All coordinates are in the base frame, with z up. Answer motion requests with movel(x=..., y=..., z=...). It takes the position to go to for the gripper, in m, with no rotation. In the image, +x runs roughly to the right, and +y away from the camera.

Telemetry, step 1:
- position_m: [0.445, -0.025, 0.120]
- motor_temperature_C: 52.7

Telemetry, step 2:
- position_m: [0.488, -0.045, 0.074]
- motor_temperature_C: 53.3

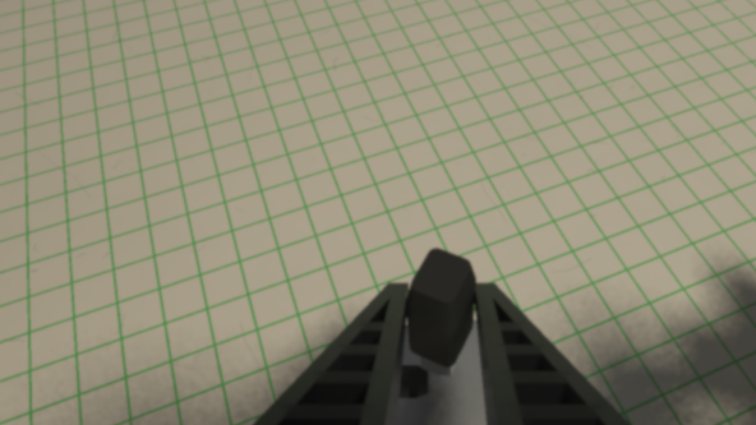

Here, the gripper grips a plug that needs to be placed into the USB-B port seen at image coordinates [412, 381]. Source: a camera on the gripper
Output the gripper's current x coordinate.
0.488 m

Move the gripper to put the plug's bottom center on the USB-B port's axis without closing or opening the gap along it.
movel(x=0.481, y=-0.046, z=0.074)

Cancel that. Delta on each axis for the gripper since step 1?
[0.043, -0.020, -0.046]
